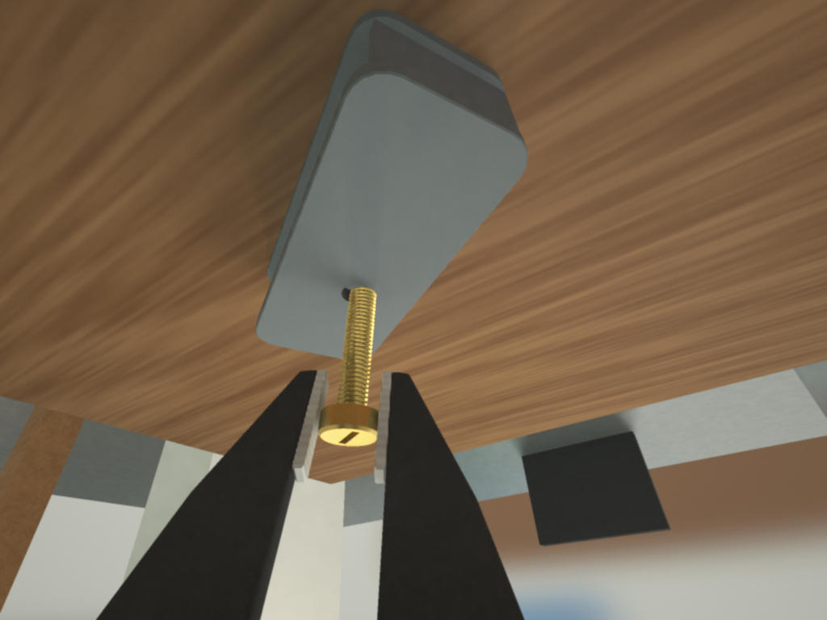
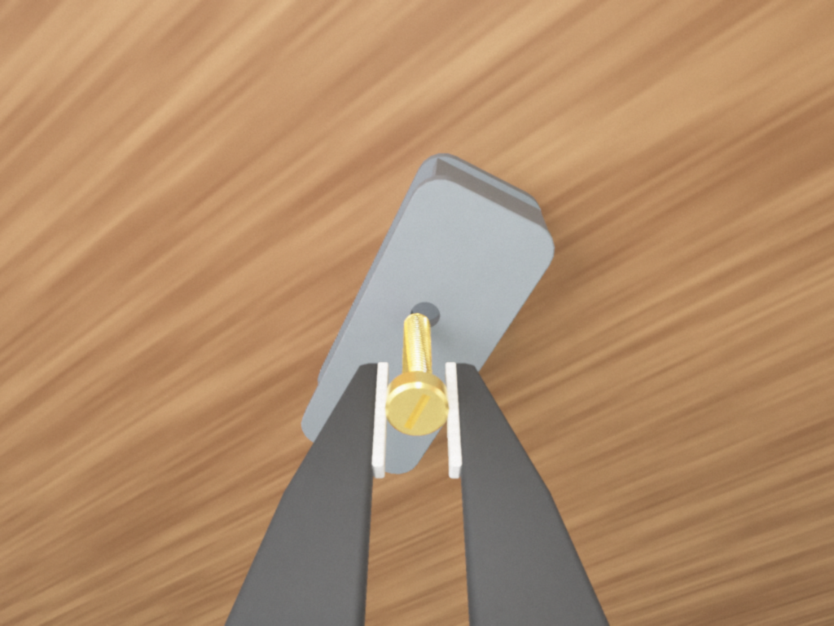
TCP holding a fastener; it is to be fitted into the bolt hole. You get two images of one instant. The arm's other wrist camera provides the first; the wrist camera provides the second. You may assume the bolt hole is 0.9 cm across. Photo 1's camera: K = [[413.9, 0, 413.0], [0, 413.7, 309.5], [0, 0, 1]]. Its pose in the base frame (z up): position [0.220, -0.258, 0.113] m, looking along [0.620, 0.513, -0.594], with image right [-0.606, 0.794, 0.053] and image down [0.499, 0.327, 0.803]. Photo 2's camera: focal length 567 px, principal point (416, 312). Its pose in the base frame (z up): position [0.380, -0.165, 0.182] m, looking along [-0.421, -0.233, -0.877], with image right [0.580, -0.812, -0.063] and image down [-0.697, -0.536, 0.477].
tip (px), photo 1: (363, 293)
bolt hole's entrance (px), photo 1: (355, 294)
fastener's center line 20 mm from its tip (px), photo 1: (357, 351)
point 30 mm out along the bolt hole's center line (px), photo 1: (352, 381)
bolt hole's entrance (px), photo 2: (425, 315)
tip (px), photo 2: (417, 324)
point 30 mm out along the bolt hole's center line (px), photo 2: (419, 371)
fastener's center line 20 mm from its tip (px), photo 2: (417, 358)
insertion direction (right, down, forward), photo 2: [0.06, -0.48, 0.88]
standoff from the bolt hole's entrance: 2 mm
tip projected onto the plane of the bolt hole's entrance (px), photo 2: (417, 321)
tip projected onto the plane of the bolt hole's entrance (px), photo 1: (363, 289)
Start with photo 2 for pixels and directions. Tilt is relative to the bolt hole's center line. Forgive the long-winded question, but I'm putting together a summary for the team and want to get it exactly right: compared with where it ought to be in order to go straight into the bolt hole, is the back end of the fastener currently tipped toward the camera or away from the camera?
Toward
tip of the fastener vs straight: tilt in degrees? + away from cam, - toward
+3°
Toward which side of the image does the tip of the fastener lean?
Left
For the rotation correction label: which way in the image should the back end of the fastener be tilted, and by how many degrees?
Left, 3°
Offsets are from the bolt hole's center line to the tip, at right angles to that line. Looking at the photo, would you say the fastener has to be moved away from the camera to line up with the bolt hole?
No
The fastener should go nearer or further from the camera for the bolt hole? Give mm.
Nearer, 3 mm.
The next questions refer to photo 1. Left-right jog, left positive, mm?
2 mm
